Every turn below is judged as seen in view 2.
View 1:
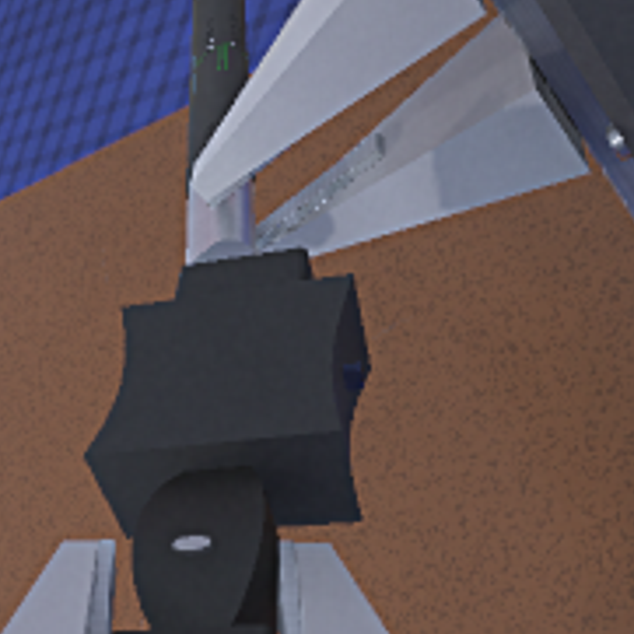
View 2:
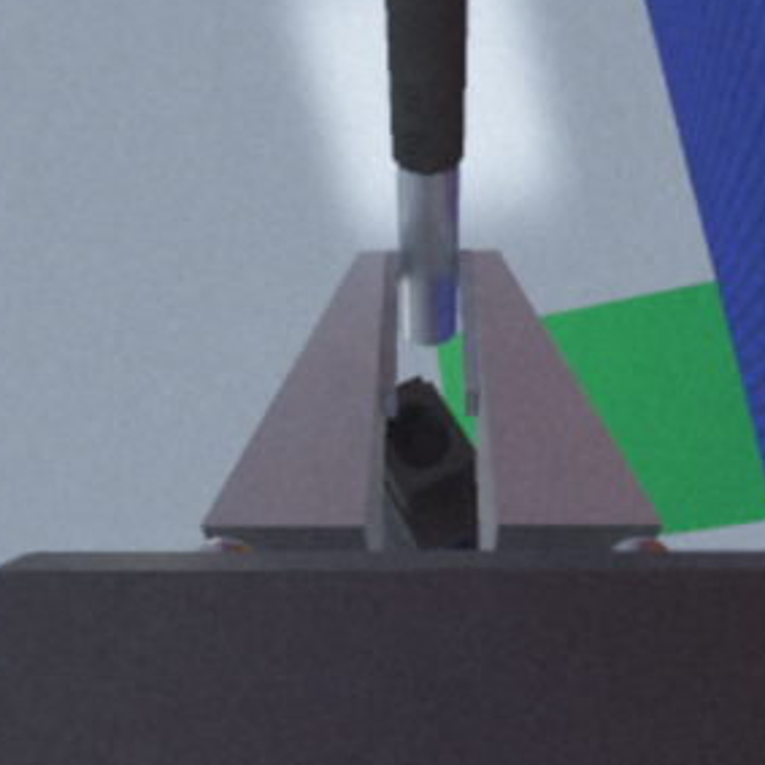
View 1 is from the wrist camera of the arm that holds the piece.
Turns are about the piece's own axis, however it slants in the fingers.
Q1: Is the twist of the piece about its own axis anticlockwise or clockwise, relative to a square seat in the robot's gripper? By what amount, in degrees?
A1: 16° clockwise
